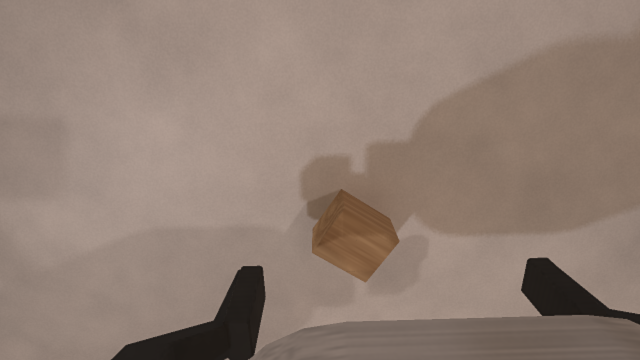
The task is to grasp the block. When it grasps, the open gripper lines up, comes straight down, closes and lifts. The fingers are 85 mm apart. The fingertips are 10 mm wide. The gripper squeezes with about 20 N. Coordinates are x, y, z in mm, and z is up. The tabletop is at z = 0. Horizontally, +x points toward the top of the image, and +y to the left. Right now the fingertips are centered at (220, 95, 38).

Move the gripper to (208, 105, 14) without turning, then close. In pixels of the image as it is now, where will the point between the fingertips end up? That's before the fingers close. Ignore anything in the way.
(355, 267)

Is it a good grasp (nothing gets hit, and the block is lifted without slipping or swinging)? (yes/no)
no

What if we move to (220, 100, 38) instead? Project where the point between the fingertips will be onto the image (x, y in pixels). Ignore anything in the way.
(377, 278)

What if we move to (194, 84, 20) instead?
(407, 305)
